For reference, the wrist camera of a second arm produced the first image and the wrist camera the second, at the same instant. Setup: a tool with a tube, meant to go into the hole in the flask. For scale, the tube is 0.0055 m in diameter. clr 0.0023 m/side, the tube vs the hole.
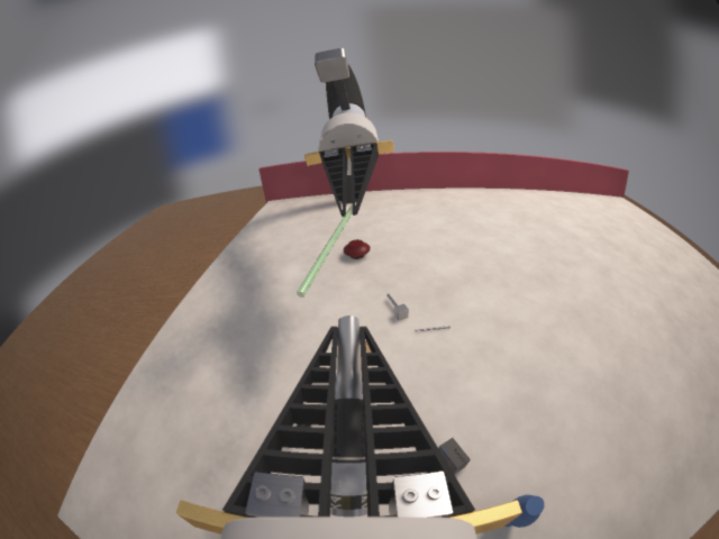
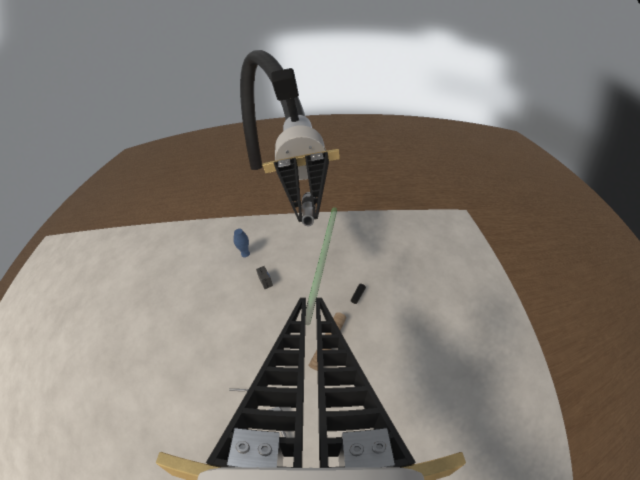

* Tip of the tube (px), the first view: [300, 294]
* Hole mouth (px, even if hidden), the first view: [348, 320]
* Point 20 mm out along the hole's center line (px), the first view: [348, 293]
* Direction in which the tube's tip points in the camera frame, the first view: [-0.26, 0.59, -0.77]
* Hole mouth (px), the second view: [307, 220]
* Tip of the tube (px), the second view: [334, 209]
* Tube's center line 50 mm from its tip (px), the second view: [327, 240]
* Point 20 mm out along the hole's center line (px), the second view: [307, 226]
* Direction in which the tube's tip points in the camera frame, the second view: [0.20, -0.64, 0.74]
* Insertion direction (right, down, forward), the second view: [0.00, -0.38, 0.92]
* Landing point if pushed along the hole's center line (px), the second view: [333, 206]
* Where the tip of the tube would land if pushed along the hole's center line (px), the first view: [298, 311]

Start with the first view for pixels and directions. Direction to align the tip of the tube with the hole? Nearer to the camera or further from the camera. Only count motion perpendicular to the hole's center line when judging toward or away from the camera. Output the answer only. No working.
Further

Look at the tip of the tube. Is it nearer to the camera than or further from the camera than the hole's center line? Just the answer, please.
Nearer

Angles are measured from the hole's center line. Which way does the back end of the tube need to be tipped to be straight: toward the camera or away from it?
The back end needs to be tipped toward the camera.

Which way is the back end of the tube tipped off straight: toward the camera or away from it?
The back end is tipped away from the camera.

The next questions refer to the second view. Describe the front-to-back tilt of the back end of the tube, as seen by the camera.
Leaning away from the camera

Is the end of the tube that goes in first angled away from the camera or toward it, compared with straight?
toward
